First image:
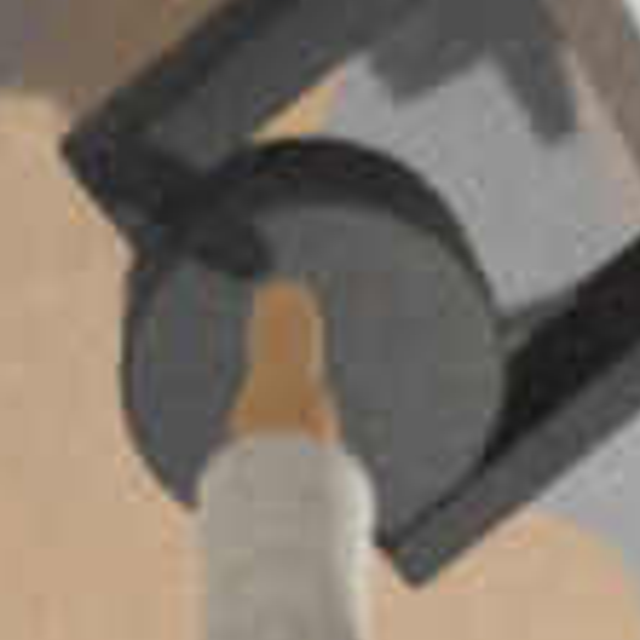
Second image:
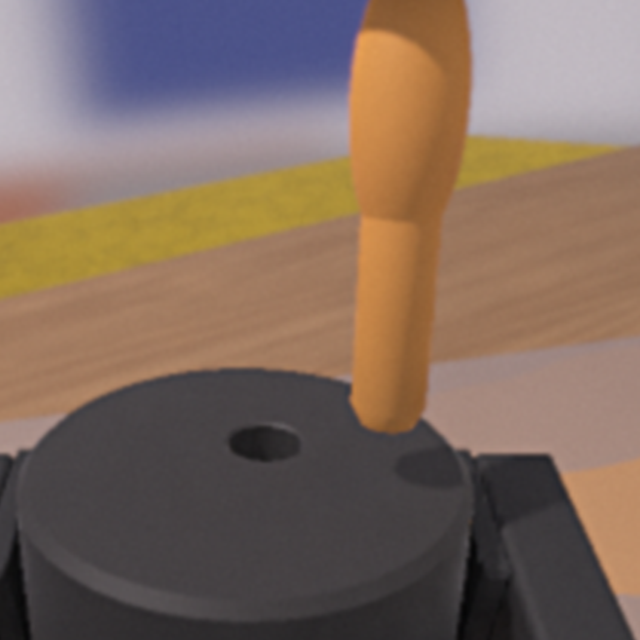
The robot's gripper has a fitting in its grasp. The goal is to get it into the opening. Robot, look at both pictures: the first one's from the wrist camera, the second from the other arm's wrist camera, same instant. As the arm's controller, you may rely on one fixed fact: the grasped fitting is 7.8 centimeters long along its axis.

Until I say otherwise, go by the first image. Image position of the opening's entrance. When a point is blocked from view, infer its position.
(286, 387)
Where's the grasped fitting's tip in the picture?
(285, 302)
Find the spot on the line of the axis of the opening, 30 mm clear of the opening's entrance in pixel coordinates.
(311, 551)
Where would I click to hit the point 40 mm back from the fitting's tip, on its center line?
(283, 556)
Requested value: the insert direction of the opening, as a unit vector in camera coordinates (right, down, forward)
[-0.09, -0.56, 0.82]
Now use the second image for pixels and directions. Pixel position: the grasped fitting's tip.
(387, 421)
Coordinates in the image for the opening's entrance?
(265, 441)
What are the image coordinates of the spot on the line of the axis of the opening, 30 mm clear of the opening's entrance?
(272, 103)
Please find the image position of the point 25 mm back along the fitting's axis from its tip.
(409, 104)
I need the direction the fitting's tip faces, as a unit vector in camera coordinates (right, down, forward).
[-0.01, 0.96, 0.29]
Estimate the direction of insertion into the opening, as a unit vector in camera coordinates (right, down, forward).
[-0.01, 0.93, 0.37]
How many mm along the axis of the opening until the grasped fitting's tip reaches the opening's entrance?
5 mm
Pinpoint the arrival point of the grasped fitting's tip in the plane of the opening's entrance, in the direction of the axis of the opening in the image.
(382, 478)
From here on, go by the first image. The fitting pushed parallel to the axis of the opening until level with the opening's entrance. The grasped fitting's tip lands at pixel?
(281, 279)
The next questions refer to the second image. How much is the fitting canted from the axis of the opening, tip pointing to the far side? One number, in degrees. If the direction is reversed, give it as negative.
-5
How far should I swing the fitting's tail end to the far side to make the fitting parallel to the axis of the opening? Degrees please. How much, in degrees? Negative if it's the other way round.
-5
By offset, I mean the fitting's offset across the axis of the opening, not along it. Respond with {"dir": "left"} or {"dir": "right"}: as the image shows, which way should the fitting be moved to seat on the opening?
{"dir": "left"}
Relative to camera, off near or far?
Near
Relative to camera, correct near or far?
Far
